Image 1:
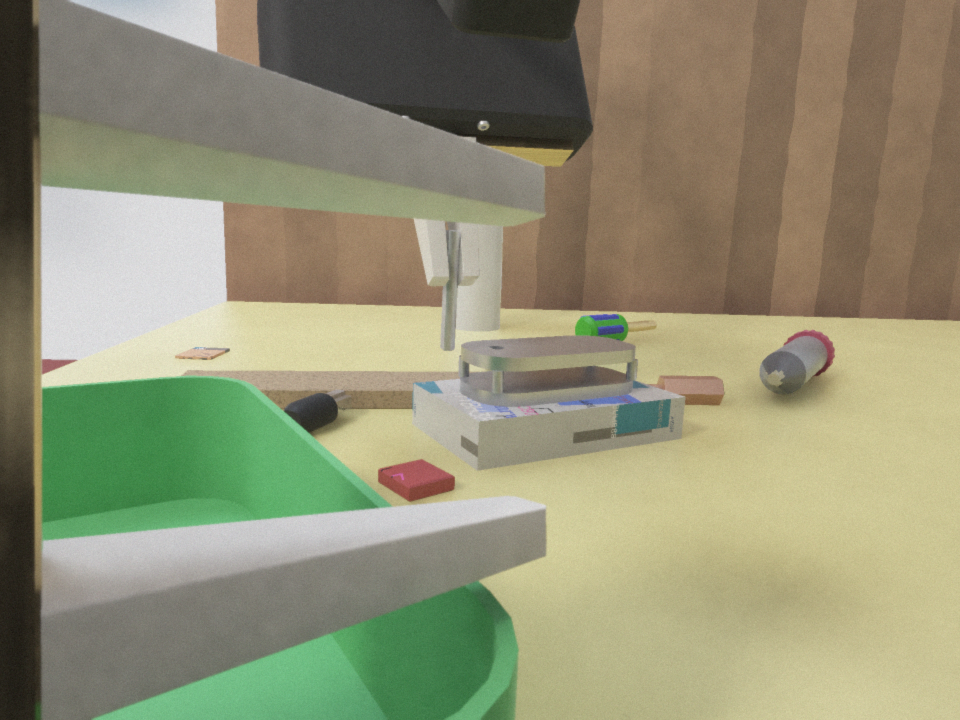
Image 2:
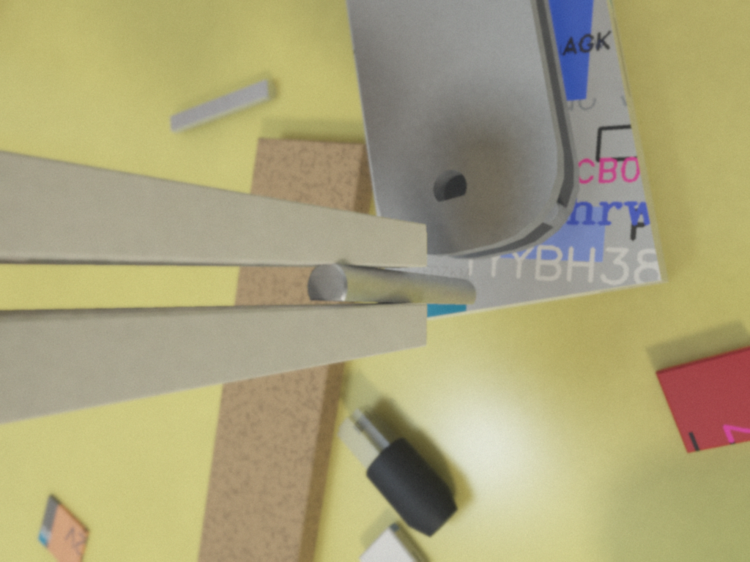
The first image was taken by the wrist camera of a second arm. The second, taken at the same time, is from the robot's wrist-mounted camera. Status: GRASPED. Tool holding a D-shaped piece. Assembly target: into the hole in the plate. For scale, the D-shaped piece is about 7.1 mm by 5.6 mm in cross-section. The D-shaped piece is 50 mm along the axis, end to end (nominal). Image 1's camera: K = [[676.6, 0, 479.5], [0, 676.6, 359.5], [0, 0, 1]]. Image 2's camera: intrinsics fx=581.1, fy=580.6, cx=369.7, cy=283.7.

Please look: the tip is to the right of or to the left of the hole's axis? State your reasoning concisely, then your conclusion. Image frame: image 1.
Tip at (446, 349), hole at (495, 347)
Gap along the axis ≈ 0.2 mm
Pushed straight in, it lands at (446, 350)
Its miss has a component of 49.3 px left
Scale that way ≈ 2.3 px/mm
Offset = 49.3 / 2.3 = 21.4 mm
Final answer: left

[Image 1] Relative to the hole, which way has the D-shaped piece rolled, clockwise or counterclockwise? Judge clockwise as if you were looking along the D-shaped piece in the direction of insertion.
clockwise

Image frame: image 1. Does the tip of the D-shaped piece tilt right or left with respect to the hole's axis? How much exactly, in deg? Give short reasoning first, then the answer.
Tip at (446, 349)
50 mm back along its center line: (452, 230)
If it were straight, that would be at (449, 230)
The difference has a component of 2.4 px right
At about 2.42 px/mm, that's 2.4 / 2.42 = 1.0 mm
Its back end leans asin(1.0 / 50) = 1° that way, so its tip points left
Final answer: left, 1°

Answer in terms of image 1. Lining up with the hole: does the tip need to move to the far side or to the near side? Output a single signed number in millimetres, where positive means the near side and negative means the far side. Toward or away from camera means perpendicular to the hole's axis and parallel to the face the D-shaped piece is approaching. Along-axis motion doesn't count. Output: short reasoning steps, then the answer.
Image 1: tip at (446, 349), hole at (495, 347)
Image 2: tip at (461, 294), hole at (449, 187)
Let g be the gap along the axis, d the offset away from image 1's camera, and s the offset to the right in image 1
s ≈ -21.5 mm
In image 1 it looks -1.7 mm out along the axis: 0.98 g + 0.18 d + 0.01 s = -1.7
In image 2 it looks -11.1 mm out along the axis: 0.43 g + 0.89 d + 0.11 s = -11.1
Solving: g = 0.3 mm, d = -10.0 mm
Final answer: -10.0

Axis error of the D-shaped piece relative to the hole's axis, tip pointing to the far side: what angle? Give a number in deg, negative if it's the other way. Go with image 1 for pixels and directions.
0
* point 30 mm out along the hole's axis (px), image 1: (498, 279)
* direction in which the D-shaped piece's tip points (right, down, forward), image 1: [-0.06, 0.98, 0.20]
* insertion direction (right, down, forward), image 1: [-0.04, 0.98, 0.20]
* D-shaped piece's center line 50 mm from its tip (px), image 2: (326, 286)
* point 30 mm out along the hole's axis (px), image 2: (380, 160)
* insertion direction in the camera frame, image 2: [0.52, 0.02, 0.85]
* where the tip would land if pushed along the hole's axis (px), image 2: (461, 294)

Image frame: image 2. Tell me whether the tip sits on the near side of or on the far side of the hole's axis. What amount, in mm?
near side, 8.2 mm

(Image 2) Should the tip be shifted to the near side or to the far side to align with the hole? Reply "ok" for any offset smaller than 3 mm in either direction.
far side
